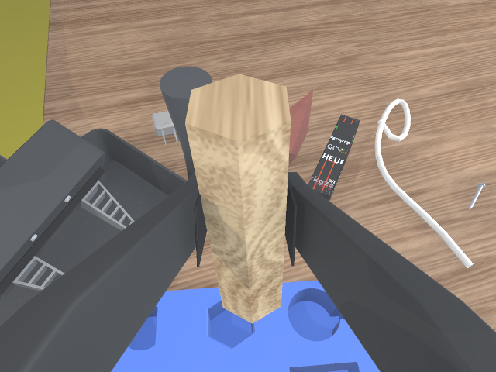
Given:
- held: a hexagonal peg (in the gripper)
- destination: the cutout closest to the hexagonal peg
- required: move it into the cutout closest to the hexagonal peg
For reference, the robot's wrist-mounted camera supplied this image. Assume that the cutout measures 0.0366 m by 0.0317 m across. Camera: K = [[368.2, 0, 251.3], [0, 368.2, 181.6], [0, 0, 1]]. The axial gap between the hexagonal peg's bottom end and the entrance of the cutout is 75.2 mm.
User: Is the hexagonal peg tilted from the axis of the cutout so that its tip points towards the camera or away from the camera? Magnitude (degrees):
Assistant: 6 degrees towards
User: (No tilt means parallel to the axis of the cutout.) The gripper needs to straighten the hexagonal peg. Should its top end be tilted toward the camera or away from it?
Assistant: toward
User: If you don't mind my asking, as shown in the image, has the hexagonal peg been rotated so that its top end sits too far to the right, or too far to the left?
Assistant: Its top end sits 3° too far to the left.
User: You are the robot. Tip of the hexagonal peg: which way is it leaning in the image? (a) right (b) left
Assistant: a
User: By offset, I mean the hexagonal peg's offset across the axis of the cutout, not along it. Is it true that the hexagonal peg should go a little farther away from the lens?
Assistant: Yes
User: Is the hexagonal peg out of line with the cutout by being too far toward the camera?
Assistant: Yes
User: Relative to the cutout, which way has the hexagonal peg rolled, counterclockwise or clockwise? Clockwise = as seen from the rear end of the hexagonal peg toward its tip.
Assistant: Clockwise
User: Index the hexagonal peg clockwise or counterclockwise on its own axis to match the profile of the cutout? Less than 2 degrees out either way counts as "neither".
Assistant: Counterclockwise
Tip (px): (251, 291)
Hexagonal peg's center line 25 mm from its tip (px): (250, 267)
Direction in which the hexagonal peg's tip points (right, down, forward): [0.04, 0.69, 0.72]
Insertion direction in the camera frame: [-0.02, 0.61, 0.79]
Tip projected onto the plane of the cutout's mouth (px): (249, 331)
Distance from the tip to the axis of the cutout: 16 mm
